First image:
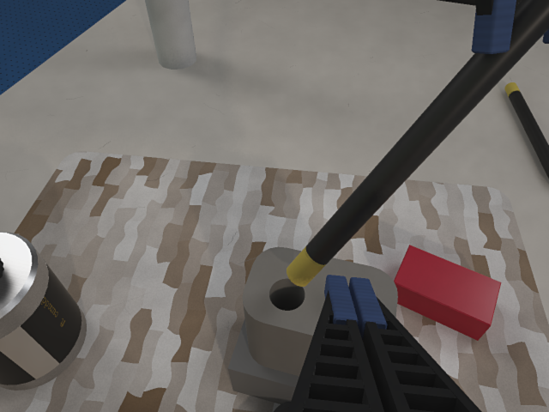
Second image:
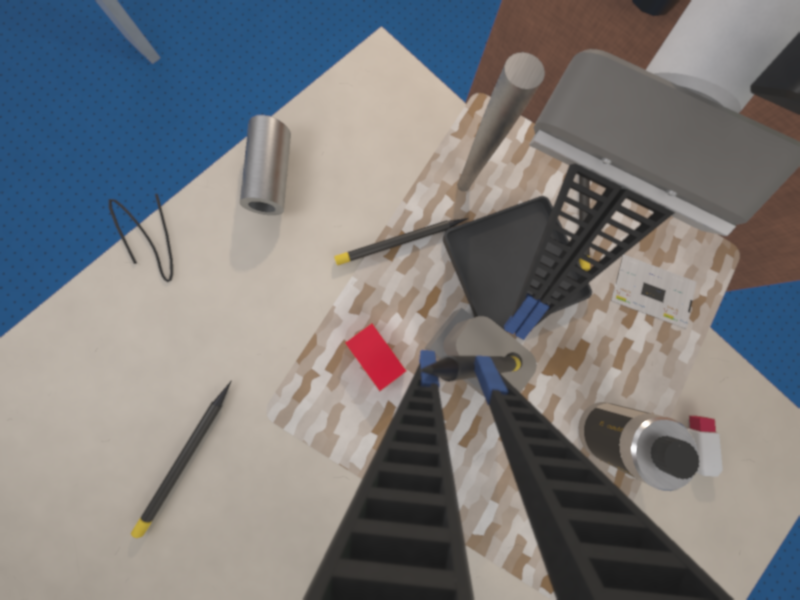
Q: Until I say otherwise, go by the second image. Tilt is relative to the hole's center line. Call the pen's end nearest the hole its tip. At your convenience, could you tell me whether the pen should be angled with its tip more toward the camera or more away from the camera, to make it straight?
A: Toward
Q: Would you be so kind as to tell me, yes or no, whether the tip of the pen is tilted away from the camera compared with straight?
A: Yes
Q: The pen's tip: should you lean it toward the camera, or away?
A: toward
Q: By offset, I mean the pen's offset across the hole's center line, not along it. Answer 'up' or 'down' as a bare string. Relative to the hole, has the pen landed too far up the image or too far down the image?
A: down
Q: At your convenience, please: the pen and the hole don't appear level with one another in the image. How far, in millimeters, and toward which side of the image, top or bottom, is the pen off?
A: Toward the bottom, 1 mm
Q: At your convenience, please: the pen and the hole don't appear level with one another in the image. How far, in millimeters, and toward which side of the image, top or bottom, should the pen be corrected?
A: Toward the top, 1 mm
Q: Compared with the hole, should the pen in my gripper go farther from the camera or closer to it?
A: It should go farther from the camera.
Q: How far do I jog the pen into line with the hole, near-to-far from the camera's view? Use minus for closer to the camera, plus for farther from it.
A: +4 mm
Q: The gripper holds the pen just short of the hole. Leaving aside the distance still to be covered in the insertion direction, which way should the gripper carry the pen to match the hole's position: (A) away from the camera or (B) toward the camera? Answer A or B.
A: A
